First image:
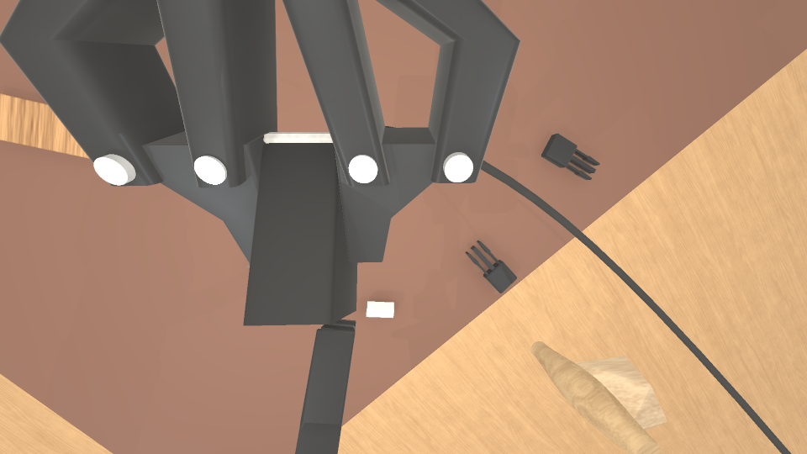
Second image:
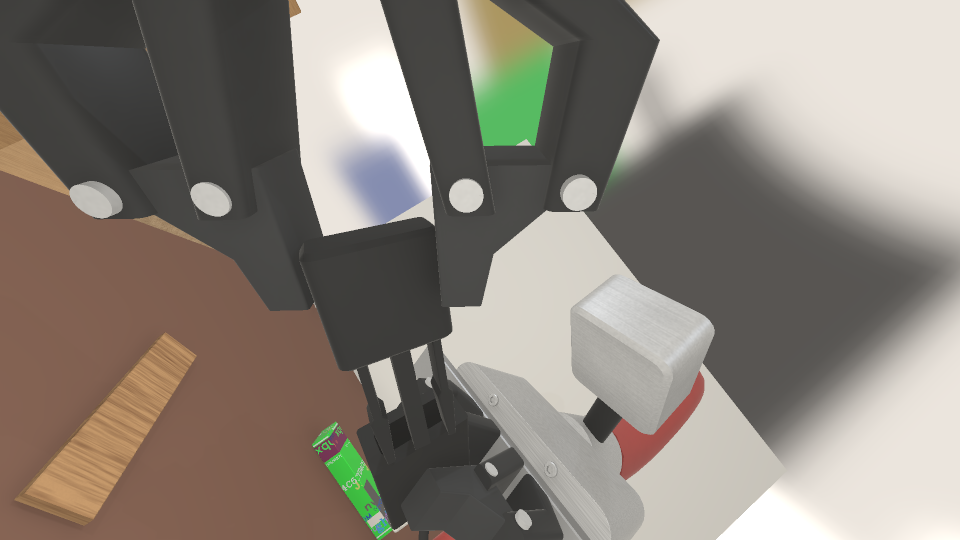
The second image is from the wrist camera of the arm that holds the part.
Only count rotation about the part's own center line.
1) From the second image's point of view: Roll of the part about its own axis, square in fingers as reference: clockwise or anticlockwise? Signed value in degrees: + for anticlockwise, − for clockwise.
+25
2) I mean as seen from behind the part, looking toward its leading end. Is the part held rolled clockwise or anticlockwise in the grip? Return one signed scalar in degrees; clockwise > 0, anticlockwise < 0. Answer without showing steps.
-25
